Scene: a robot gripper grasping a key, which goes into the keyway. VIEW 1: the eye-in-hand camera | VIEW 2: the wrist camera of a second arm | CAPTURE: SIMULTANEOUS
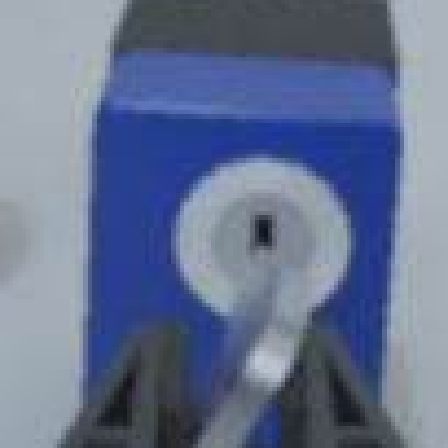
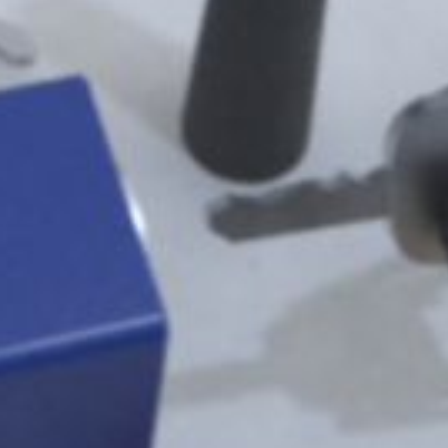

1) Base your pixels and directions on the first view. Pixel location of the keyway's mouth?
(262, 242)
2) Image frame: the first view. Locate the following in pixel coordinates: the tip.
(262, 258)
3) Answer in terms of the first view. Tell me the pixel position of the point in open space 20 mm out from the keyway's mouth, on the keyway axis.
(258, 302)
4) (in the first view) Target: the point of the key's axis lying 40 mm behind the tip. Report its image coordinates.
(232, 400)
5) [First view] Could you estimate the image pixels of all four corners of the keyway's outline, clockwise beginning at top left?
(253, 214), (275, 215), (271, 271), (249, 269)
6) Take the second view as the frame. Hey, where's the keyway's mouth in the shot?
(127, 243)
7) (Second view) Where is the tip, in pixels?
(206, 217)
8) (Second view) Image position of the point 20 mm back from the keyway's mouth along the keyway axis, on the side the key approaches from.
(277, 211)
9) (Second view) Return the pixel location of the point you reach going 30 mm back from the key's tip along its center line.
(429, 181)
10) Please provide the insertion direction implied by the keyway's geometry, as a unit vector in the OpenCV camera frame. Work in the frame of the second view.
[-0.96, 0.14, -0.25]
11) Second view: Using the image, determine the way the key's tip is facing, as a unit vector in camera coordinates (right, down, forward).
[-0.97, 0.10, -0.22]
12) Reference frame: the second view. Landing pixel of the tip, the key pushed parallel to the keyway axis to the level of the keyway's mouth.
(128, 234)
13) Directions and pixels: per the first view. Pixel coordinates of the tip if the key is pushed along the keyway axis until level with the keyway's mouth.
(264, 229)
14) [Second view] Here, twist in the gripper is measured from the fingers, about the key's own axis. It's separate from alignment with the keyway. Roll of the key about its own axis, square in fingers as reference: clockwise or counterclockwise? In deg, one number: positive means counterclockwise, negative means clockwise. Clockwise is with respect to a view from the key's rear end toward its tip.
-30
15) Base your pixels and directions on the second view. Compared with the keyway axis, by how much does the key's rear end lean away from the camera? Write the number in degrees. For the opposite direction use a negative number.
-1
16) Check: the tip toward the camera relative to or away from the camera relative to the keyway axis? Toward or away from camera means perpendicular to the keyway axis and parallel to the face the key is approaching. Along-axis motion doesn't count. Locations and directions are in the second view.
Toward
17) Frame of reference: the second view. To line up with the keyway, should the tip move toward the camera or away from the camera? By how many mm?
Away, 1.5 mm
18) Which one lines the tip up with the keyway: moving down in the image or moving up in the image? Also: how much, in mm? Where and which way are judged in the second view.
Down, 1.1 mm
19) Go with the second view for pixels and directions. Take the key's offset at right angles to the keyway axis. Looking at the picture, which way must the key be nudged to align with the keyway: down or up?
Down
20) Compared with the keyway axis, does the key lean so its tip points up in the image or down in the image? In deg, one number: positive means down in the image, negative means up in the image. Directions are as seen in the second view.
-3
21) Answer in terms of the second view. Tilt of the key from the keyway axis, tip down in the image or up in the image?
Up
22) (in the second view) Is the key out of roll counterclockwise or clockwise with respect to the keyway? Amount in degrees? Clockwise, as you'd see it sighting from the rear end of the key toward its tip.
Clockwise, 27 degrees
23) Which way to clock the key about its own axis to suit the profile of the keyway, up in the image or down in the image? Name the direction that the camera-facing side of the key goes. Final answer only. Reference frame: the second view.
Down
